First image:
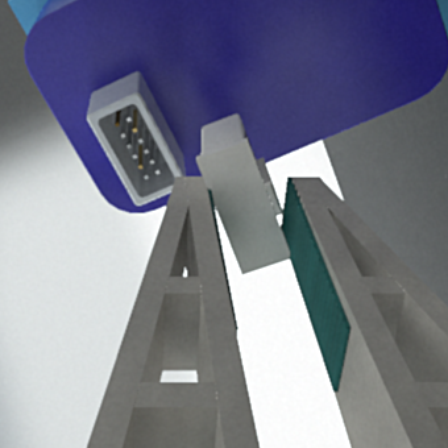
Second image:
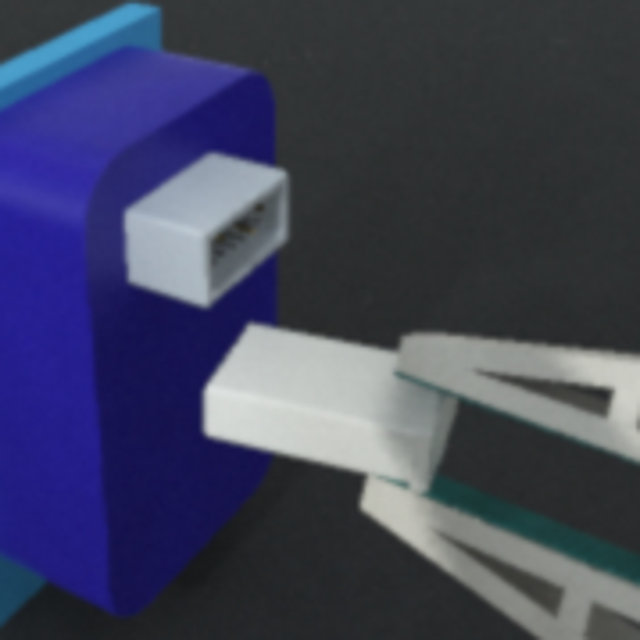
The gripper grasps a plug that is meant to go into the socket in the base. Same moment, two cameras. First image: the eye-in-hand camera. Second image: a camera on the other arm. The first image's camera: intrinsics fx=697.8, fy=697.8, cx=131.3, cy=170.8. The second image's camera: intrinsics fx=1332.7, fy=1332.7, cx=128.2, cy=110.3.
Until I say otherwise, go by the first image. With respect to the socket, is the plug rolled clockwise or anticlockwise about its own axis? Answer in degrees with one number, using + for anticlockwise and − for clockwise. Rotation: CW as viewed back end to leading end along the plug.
-3.5
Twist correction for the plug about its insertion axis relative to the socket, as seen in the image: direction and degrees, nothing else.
counterclockwise 3.5°
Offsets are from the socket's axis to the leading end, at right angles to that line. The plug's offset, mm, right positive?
18.3 mm
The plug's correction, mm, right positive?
-18.3 mm
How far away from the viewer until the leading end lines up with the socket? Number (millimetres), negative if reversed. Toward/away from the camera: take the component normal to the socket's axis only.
-3.8
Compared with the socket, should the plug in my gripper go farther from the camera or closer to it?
It should go closer to the camera.
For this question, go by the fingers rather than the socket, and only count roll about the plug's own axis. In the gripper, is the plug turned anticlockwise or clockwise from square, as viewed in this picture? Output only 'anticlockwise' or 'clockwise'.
anticlockwise
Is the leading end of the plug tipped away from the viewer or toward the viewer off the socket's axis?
away
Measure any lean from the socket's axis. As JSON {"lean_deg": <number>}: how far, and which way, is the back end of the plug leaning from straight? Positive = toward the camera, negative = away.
{"lean_deg": 12.6}
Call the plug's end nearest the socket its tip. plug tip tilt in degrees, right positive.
3.0
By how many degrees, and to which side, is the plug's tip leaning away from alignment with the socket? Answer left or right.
3.0 degrees, right
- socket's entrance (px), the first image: [137, 152]
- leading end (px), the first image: [236, 163]
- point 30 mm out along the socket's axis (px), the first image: [135, 235]
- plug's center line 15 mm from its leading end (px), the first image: [240, 185]
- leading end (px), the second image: [228, 377]
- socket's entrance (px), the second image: [248, 237]
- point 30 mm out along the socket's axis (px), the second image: [458, 297]
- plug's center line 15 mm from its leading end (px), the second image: [338, 401]
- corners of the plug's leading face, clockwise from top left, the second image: [250, 321], [249, 368], [205, 437], [205, 387]
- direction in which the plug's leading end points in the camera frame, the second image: [-0.92, -0.13, 0.37]
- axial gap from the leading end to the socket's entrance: 2.3 mm
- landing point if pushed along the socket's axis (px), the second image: [214, 372]
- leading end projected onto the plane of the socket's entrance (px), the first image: [235, 158]
